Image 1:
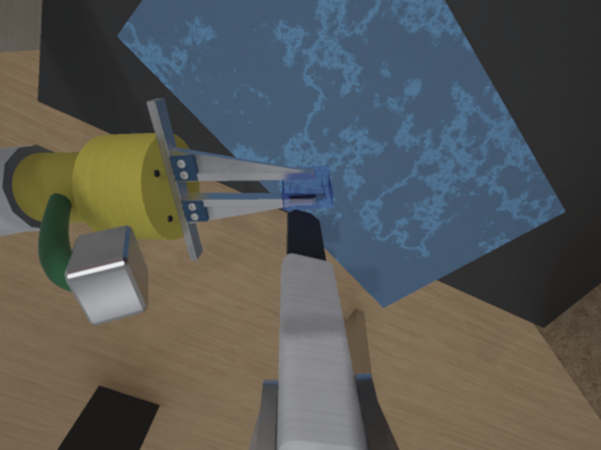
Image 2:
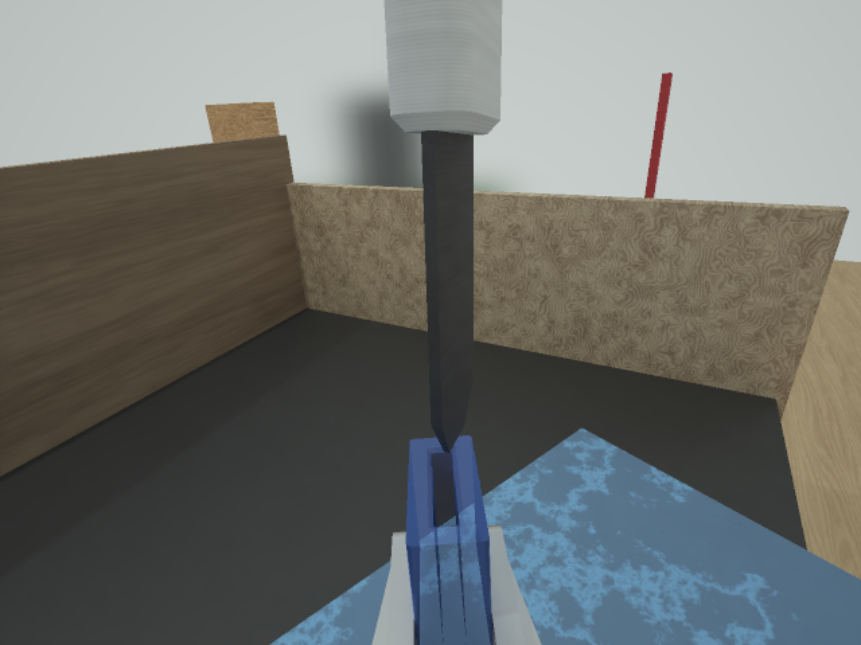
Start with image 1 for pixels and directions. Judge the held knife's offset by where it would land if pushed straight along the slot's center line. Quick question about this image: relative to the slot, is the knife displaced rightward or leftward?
It's displaced leftward.

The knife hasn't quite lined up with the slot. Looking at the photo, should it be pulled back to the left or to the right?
It should be pulled back to the right.

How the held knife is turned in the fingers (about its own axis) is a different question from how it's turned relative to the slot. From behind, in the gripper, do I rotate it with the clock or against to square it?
against

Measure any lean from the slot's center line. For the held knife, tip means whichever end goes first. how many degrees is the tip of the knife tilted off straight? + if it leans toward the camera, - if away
+2°

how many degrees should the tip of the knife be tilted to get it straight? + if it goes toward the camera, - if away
-2°

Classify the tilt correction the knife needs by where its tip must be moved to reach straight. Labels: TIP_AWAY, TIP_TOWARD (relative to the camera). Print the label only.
TIP_AWAY

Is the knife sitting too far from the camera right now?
Yes

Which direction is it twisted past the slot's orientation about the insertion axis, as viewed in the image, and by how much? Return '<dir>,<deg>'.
clockwise,21
